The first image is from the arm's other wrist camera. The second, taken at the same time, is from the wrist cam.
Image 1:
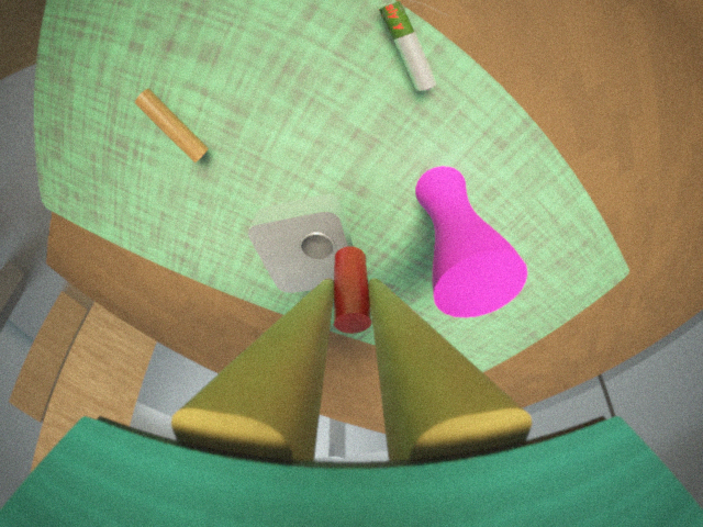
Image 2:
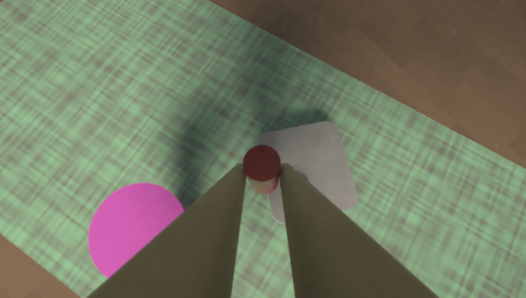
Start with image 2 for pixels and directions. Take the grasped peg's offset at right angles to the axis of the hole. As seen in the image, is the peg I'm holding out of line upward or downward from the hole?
upward
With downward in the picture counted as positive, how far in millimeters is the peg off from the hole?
-1.0 mm
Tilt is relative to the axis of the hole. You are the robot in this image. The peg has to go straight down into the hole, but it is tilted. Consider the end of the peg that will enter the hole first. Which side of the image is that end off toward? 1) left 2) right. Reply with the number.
2
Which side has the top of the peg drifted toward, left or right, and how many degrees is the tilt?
Left, 2°
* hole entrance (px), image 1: (317, 247)
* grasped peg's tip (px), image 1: (350, 258)
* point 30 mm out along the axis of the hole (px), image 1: (312, 285)
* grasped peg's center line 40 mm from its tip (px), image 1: (352, 315)
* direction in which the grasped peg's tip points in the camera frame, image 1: [-0.03, -0.71, 0.70]
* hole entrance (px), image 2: (294, 183)
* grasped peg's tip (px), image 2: (264, 179)
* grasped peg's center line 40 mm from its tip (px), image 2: (262, 165)
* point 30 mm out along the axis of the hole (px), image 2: (299, 174)
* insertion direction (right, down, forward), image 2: [0.00, 0.28, 0.96]
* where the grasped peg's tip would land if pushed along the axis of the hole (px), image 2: (264, 182)
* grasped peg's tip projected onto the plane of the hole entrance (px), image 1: (350, 248)
